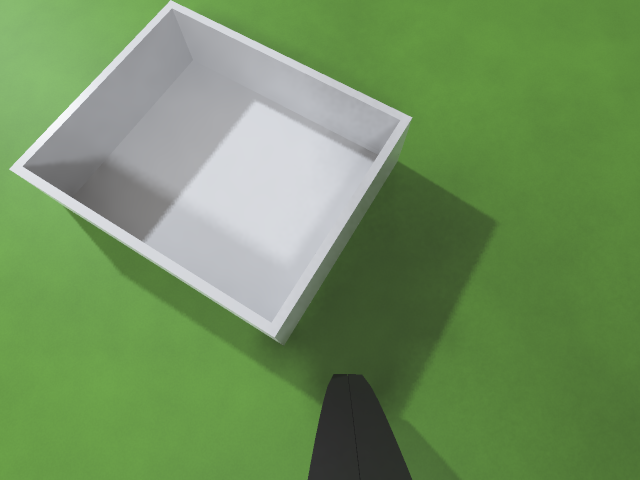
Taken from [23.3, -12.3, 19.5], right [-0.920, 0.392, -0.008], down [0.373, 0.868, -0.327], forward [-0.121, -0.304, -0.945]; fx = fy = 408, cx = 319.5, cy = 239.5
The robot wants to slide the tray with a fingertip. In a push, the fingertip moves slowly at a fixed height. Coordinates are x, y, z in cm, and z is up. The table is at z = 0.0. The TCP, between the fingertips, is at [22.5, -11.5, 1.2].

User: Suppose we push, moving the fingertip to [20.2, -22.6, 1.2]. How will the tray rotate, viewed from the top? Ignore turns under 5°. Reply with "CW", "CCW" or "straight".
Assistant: CCW
